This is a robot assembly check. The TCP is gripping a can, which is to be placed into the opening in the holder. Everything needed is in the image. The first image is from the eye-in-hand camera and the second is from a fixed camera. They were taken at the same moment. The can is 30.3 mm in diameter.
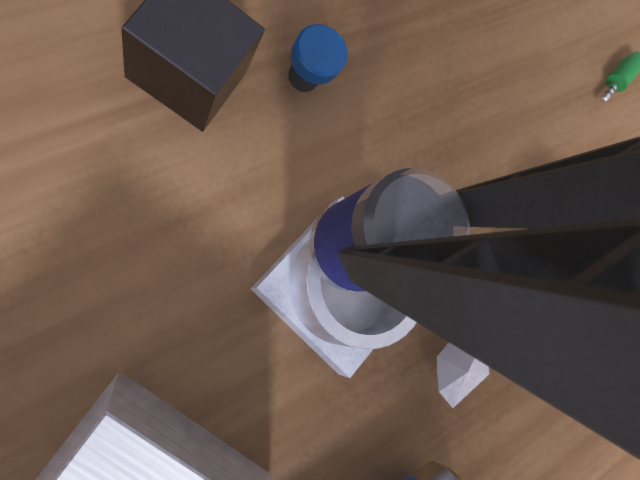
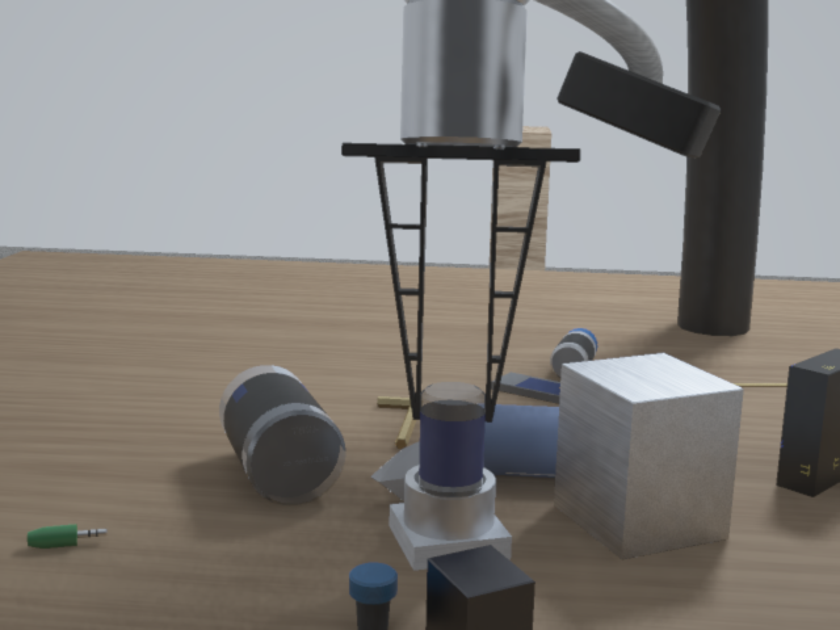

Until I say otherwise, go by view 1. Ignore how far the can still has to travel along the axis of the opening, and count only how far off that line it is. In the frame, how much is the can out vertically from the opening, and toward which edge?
13.0 mm, toward the top edge

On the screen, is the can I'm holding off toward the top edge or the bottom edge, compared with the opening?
top

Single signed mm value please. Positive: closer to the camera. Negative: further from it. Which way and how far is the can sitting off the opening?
4.3

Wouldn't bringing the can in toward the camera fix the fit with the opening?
No
